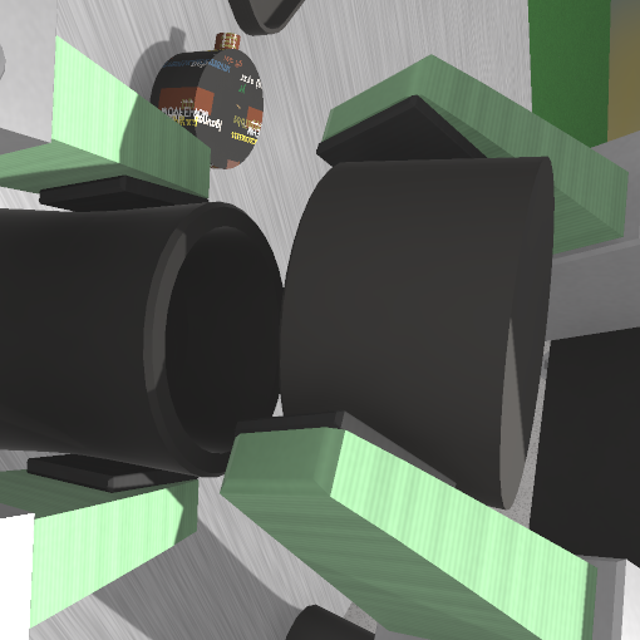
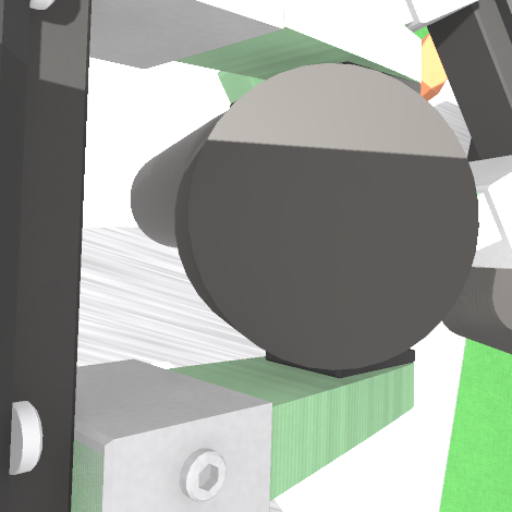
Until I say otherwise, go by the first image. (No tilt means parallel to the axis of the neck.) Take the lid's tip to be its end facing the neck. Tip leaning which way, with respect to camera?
Toward the camera.
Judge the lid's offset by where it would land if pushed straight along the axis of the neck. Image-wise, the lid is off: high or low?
High
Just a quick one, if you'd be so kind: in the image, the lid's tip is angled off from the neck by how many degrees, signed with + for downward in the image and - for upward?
-4°
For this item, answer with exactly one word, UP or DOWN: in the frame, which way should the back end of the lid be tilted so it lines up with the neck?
UP
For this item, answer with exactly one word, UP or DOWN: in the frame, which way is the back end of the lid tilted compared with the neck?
DOWN
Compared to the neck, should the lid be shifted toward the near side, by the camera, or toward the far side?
Toward the near side, 12.4 mm.
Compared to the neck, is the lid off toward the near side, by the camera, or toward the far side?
Toward the far side, 12.4 mm.
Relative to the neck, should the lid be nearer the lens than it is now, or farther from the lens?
Nearer
